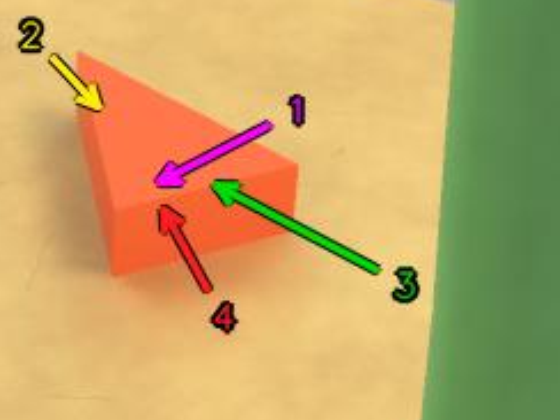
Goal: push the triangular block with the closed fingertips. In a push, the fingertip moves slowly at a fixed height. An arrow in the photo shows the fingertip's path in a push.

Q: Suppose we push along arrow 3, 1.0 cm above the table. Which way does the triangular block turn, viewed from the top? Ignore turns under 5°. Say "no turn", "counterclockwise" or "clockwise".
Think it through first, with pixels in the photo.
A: The push goes from (376, 269) to (216, 185).
In the photo, it goes mostly left.
The center of mass is at (159, 170). Projected to the push's height, it's at (159, 180).
The push's line passes above the center of mass.
Pushing left, above the center of mass, turns it counterclockwise.
Answer: counterclockwise
